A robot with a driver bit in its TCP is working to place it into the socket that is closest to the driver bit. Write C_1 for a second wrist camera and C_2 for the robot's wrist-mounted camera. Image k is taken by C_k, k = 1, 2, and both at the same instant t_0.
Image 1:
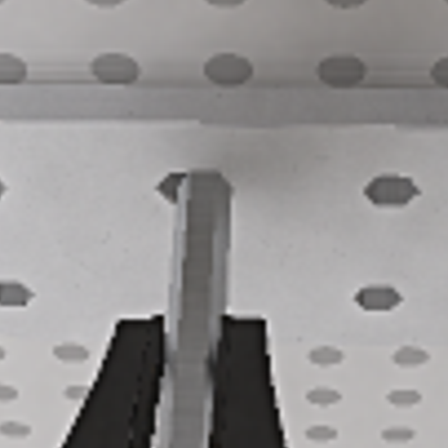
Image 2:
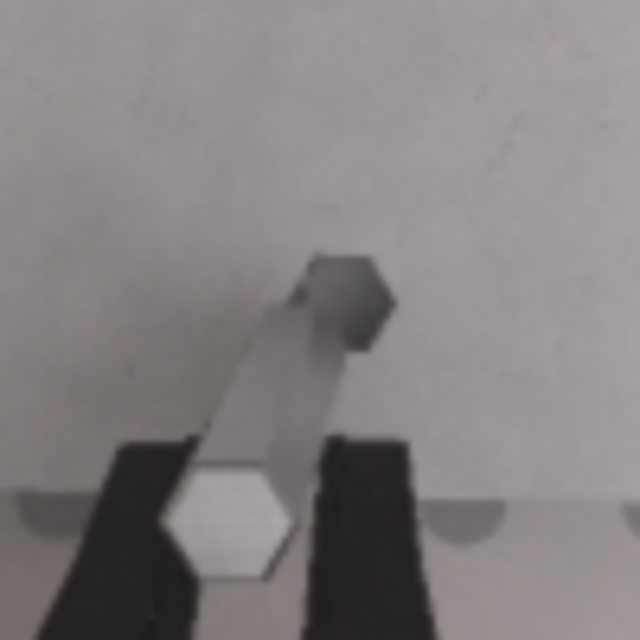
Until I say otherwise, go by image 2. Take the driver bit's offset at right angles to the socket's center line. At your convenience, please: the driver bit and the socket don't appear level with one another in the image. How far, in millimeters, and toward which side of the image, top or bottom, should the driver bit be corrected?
Toward the top, 3.2 mm
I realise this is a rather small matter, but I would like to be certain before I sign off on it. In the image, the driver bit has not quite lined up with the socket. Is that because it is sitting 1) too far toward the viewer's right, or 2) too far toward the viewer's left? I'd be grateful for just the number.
2
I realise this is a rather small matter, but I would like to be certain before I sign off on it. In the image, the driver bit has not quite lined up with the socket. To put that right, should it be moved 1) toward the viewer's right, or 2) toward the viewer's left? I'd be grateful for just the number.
1
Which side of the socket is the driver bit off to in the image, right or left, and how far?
Left, 3.0 mm
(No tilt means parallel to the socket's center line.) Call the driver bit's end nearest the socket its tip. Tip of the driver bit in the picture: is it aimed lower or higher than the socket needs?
higher
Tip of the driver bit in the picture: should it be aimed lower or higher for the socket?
lower
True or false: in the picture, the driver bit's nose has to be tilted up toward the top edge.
False
